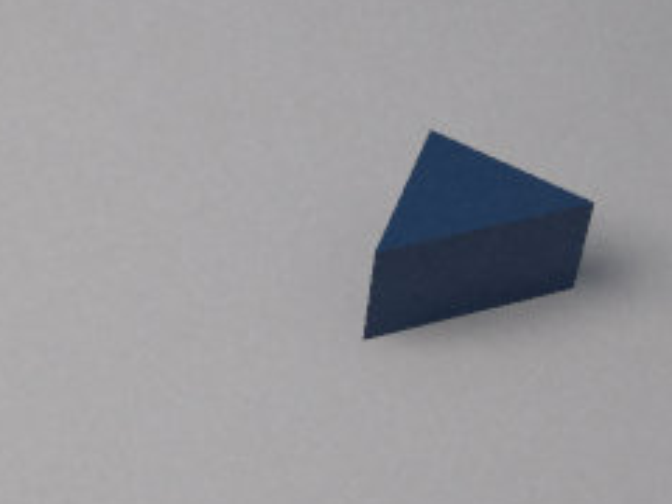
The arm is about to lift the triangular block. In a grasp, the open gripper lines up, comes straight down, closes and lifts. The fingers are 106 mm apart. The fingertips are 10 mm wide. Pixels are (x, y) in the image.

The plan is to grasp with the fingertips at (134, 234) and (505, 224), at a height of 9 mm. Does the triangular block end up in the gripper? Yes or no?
No
